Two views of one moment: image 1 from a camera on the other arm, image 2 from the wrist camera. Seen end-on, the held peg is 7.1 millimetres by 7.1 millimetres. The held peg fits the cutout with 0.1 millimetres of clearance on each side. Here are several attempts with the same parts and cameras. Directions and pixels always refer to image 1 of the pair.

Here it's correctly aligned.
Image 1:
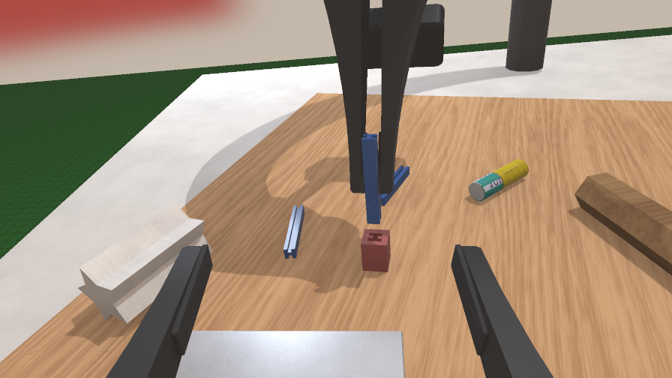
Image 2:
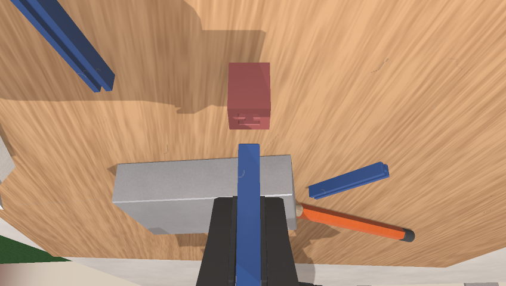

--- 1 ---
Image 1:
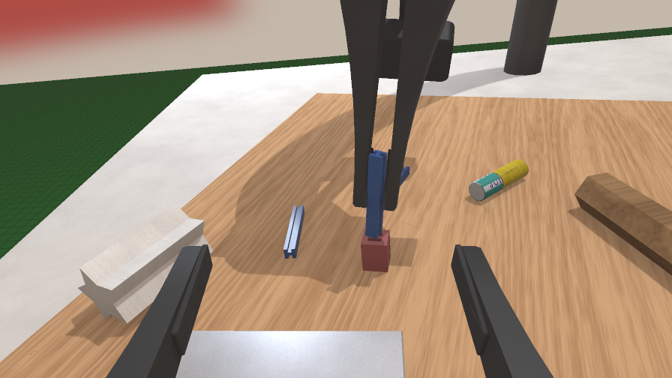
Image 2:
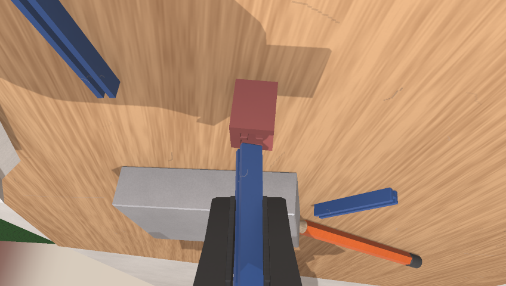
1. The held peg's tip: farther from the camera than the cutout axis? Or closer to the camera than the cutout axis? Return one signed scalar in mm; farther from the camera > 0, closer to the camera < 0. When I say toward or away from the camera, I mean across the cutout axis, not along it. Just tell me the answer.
-1.2
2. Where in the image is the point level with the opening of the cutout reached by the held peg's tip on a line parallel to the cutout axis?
[373, 238]

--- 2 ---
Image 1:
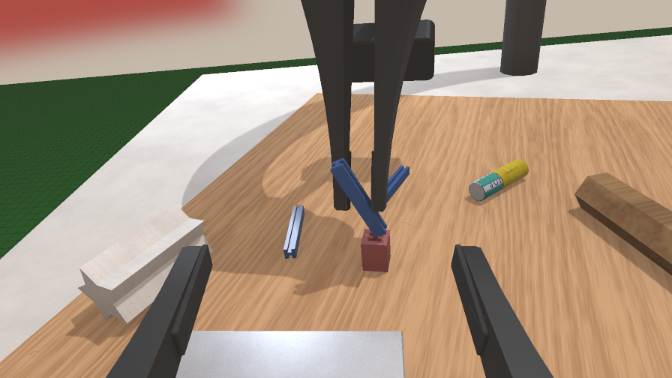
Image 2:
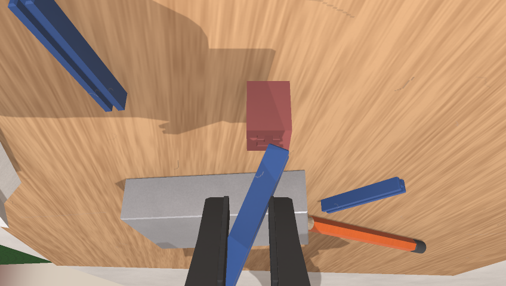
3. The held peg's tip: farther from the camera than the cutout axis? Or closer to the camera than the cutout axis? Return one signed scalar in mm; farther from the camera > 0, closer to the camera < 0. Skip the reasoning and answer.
-0.3
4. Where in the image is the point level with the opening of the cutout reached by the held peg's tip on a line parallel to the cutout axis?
[381, 236]

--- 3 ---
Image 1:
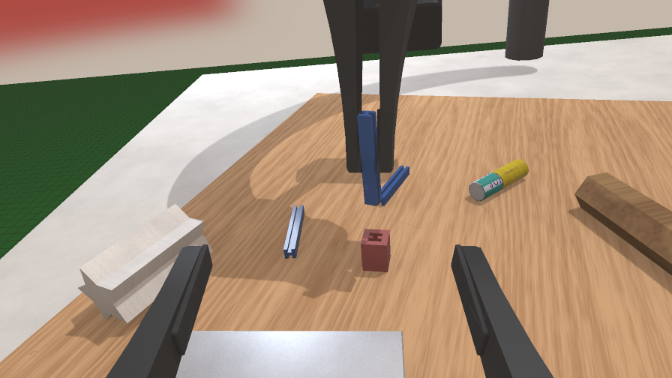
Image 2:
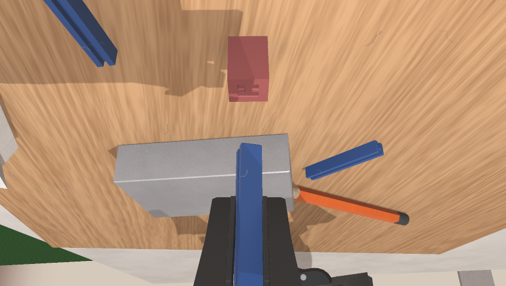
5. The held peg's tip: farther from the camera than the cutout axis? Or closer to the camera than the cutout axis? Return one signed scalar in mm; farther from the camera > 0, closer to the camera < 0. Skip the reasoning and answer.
0.1
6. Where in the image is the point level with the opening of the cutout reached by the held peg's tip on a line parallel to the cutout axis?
[375, 236]
